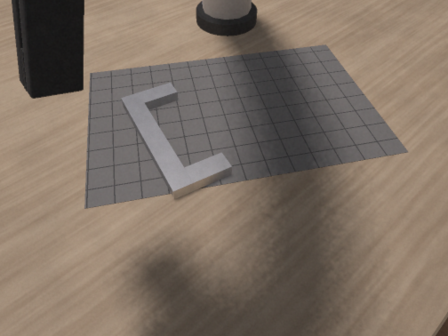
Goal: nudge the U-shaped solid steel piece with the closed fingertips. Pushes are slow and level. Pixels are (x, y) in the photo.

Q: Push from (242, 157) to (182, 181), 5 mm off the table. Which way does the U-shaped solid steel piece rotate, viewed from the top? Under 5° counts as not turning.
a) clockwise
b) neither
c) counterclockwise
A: a
